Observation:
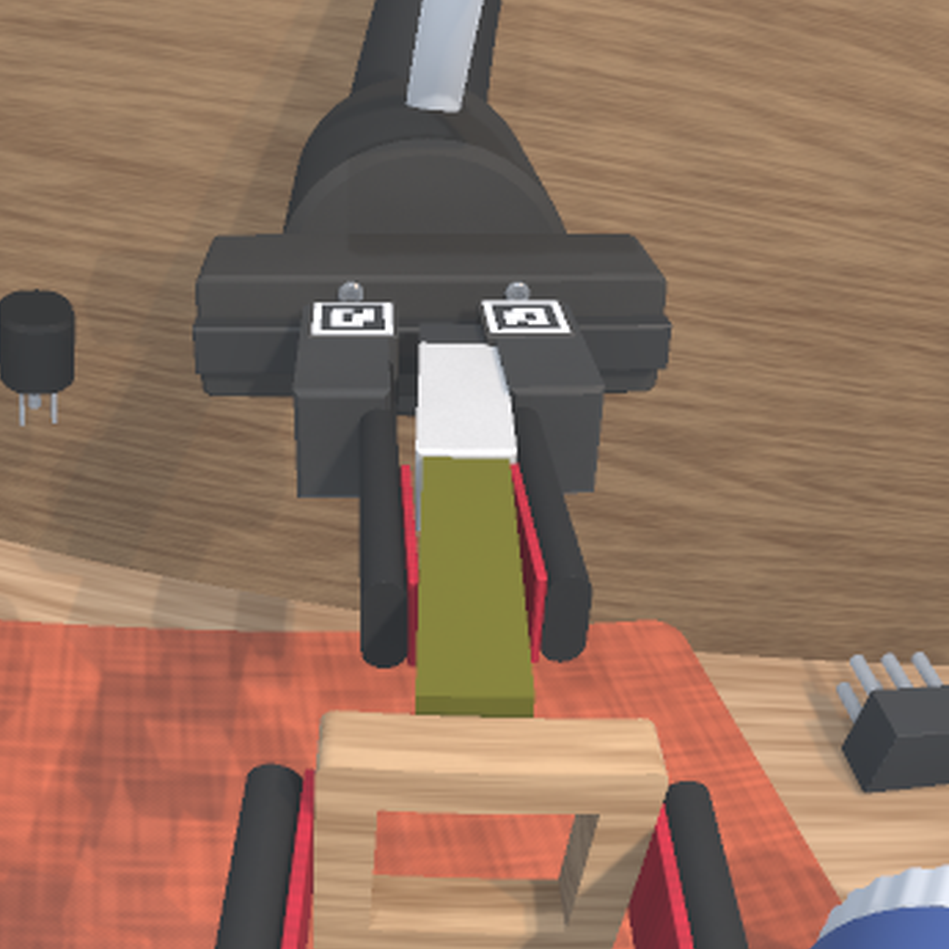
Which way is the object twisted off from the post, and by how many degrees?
Clockwise, 3°
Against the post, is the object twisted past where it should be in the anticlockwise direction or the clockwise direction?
clockwise
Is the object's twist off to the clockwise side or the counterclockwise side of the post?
clockwise
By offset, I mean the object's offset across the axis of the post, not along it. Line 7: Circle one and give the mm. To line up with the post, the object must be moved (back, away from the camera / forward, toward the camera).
Forward, toward the camera, 5 mm
